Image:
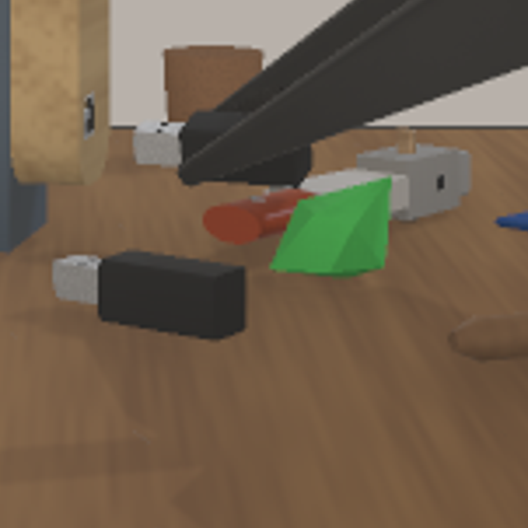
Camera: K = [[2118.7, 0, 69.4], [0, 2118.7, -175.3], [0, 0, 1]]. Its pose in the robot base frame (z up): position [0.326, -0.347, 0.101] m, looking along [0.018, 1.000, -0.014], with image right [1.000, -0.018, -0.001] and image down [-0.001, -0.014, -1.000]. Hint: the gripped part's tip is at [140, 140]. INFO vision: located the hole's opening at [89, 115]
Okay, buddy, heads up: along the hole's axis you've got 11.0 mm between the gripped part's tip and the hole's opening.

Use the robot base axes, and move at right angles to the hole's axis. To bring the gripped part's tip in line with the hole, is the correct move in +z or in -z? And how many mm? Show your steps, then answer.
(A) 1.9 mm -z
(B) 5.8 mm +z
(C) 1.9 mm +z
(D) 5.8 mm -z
Move down in the image ≈ -5.2 mm, along [-0.04, -0.15, -0.99]
Move away from the camera ≈ -3.8 mm, along [0.25, 0.96, -0.16]
z: -5.2 × -0.99 + -3.8 × -0.16 = 5.8 mm
Answer: B

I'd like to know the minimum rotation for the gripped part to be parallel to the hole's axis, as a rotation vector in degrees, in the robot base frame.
[0, 0, 12]

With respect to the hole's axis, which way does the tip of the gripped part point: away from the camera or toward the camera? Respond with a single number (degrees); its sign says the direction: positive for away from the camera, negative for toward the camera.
12

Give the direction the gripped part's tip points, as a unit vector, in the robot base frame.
[-0.90, 0.44, 0.00]

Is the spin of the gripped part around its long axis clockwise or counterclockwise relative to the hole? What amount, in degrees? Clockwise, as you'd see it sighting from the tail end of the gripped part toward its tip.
Can't tell exactly from this view: somewhere between 14° clockwise and 32° counterclockwise. I'd look again from closer, or from another side.

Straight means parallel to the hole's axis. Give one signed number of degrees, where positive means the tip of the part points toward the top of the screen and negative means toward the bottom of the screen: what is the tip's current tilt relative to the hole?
2

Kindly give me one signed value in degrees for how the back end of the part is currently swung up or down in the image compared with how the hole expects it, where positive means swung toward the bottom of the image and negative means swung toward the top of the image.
+2°

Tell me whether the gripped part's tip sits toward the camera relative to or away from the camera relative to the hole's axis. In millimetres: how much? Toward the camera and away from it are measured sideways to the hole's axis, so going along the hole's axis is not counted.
Can't tell exactly from this view: probably between 5.0 mm toward and 10.0 mm away. A closer look or another angle would help.

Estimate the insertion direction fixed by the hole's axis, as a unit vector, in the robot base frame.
[-0.97, 0.25, 0.00]
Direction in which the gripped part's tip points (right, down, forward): [-0.90, 0.00, 0.43]
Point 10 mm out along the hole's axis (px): [133, 116]
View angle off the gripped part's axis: 67°
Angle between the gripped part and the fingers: 31°
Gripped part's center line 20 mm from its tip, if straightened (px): [228, 143]
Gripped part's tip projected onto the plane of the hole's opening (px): [92, 138]
